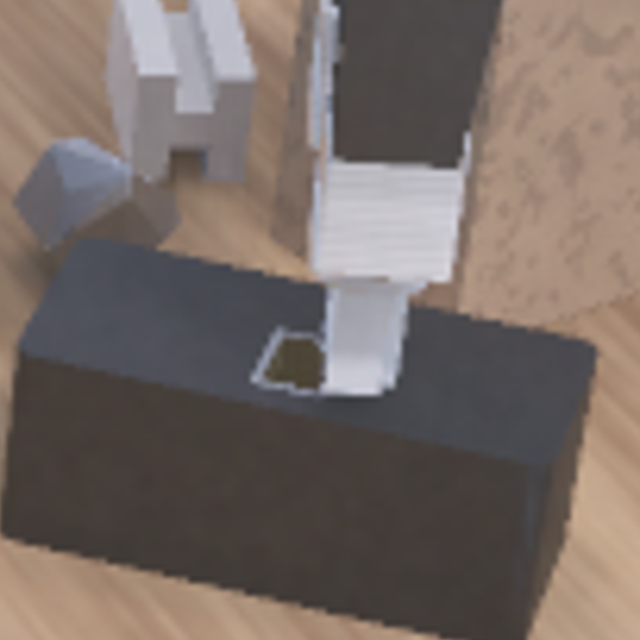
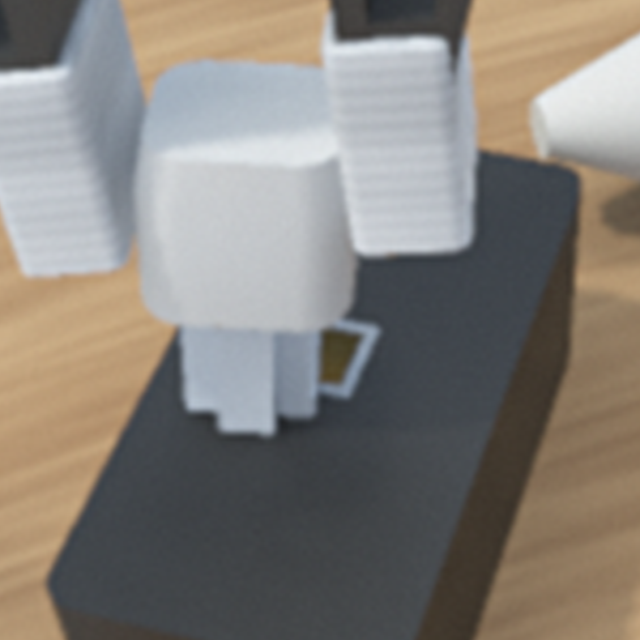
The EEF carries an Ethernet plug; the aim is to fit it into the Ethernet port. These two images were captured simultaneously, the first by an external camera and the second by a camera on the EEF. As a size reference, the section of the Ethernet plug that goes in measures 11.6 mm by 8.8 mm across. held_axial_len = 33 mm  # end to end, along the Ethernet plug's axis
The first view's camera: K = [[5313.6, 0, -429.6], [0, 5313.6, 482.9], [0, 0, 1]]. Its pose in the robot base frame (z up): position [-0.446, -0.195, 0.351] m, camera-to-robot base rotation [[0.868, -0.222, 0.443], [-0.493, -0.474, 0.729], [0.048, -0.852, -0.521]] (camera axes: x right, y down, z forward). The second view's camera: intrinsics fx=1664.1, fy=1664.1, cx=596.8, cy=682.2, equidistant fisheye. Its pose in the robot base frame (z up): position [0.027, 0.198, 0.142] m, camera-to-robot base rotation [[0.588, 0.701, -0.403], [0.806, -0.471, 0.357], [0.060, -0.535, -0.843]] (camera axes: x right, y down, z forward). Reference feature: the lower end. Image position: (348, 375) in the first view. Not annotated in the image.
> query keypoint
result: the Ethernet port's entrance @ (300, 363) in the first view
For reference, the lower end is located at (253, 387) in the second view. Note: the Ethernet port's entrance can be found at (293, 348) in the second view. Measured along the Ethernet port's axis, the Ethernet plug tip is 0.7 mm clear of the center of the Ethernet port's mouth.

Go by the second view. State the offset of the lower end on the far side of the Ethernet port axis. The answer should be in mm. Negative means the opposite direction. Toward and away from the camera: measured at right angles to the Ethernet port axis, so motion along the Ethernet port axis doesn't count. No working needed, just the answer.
-5.0

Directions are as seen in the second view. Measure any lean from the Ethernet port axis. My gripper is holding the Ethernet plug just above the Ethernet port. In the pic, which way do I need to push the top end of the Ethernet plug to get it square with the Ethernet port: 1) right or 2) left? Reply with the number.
2

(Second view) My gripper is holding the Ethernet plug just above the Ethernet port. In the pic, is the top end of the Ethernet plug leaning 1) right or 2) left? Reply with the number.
1

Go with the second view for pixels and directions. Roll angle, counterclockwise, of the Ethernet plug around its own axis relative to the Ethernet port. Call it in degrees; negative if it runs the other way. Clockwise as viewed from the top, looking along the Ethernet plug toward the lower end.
+14

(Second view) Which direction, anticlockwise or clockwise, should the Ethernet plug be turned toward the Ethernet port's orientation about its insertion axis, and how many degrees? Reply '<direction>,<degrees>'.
clockwise,14
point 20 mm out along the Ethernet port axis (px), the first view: (320, 220)
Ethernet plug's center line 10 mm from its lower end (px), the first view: (360, 301)
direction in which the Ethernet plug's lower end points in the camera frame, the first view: [-0.07, 0.89, 0.45]
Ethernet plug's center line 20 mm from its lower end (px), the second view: (249, 231)
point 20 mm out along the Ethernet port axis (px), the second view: (276, 189)
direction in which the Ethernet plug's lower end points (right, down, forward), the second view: [-0.14, 0.52, 0.84]
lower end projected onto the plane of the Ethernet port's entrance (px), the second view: (254, 392)
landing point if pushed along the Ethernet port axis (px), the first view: (347, 380)
